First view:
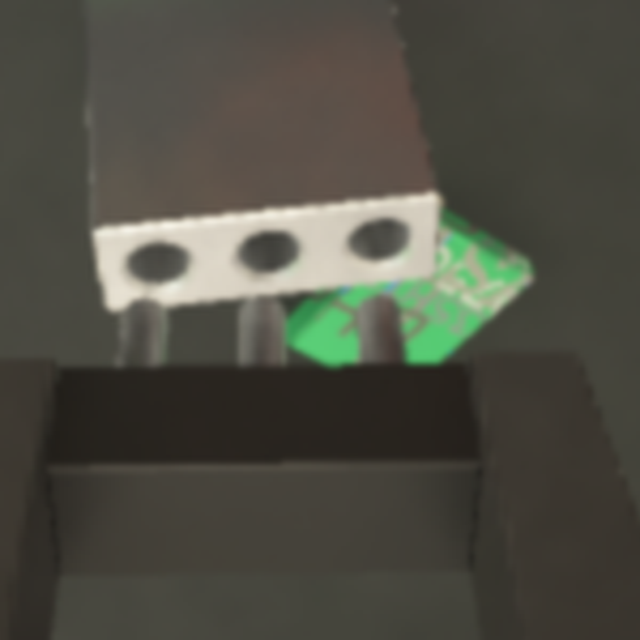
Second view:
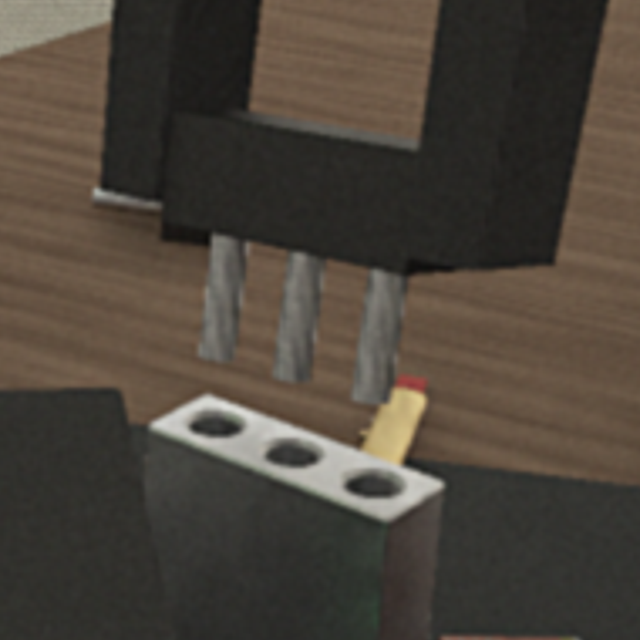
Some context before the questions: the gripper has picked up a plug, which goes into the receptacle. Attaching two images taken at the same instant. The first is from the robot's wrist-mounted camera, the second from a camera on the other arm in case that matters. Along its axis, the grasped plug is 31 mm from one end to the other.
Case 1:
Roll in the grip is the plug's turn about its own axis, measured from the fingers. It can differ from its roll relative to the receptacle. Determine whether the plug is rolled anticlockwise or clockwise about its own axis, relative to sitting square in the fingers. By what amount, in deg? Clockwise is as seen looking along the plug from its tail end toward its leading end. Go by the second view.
0°
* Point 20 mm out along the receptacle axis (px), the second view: (301,305)
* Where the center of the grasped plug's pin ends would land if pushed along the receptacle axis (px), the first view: (253,249)
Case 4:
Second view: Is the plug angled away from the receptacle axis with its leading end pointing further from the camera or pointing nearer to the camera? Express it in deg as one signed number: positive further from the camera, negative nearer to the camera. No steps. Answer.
-14
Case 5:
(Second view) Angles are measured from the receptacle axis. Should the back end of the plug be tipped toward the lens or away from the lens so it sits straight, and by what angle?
Toward the lens, 14°
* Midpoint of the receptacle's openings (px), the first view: (270,256)
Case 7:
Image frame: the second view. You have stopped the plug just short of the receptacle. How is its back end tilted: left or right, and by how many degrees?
Right, 4°
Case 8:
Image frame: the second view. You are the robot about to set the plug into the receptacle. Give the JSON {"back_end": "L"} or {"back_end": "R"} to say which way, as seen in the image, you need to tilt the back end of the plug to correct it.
{"back_end": "L"}
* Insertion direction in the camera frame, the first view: [-0.10, -0.76, 0.64]
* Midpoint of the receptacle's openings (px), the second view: (291,452)
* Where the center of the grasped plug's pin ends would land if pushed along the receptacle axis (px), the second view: (287,444)
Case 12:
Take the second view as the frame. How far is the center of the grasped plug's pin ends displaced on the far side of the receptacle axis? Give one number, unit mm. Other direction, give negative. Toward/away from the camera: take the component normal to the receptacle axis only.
+2.1
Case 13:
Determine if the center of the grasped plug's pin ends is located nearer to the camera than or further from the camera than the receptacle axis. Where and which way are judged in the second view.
Further
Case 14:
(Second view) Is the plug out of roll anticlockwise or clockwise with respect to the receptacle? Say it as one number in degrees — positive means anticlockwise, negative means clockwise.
-3
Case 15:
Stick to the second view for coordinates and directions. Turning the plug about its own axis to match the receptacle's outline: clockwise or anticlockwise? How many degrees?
Anticlockwise, 3°
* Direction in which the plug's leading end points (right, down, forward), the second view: [-0.09, 0.97, 0.21]
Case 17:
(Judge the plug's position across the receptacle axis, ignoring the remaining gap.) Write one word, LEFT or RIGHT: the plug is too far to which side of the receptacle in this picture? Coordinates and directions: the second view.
LEFT
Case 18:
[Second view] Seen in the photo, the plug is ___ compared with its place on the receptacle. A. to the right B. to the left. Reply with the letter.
B
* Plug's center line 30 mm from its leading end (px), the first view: (264,514)
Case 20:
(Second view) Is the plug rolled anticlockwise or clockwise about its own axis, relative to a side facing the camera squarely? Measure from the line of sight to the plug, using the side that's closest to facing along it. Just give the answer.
Clockwise
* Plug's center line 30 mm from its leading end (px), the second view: (323,138)
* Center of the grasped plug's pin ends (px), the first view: (261,314)
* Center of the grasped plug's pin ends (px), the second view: (291,378)
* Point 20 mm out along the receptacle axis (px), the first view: (290,402)
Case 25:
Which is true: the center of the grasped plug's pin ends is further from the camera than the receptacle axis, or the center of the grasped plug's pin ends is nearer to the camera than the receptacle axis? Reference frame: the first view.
Nearer
